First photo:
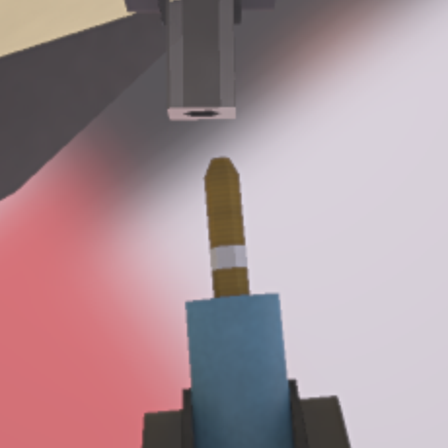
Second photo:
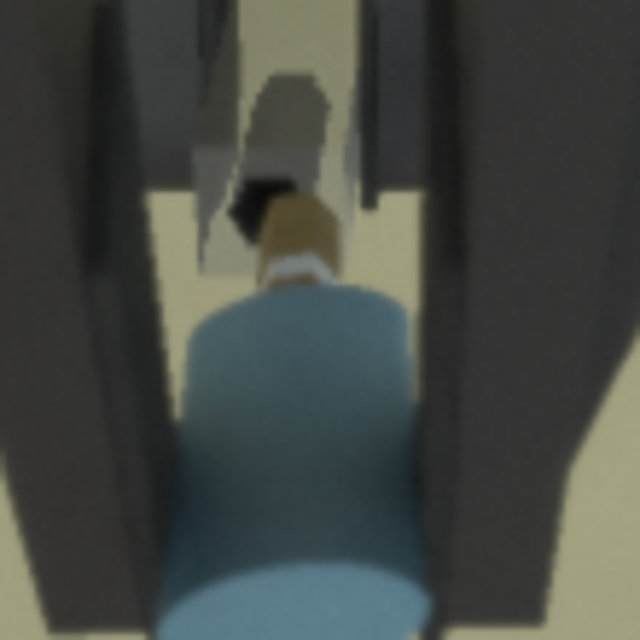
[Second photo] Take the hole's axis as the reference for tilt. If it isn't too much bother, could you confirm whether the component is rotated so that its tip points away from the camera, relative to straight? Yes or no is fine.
Yes
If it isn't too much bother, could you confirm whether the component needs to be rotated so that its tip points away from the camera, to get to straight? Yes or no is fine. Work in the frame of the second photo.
No
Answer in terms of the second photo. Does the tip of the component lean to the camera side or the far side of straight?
It leans to the far side, by 3°.
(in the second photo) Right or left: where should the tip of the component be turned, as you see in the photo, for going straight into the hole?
right
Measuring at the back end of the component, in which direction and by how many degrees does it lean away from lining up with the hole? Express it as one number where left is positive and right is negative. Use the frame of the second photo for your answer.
-3°
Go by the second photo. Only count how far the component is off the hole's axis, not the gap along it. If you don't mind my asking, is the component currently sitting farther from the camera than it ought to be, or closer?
closer
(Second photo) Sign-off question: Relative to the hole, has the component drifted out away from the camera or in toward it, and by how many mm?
In toward the camera, 2.6 mm
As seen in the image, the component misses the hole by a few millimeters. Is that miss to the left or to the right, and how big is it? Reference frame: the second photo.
To the right, 1.4 mm
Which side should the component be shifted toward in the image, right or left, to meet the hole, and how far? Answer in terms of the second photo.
Left, 1.4 mm
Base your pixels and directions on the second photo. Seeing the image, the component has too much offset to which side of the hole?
The right
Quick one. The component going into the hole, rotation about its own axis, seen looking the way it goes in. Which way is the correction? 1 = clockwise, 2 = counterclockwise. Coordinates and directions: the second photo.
1
